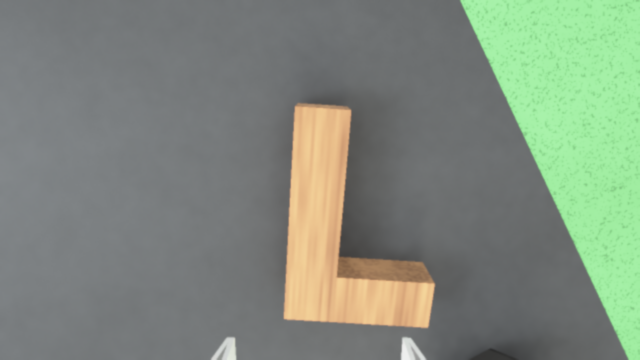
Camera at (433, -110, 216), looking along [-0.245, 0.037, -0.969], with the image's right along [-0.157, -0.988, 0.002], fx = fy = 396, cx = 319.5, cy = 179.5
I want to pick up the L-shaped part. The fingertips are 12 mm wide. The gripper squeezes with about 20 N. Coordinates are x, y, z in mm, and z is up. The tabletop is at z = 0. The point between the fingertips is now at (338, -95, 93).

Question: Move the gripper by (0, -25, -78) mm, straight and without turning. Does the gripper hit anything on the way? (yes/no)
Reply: yes
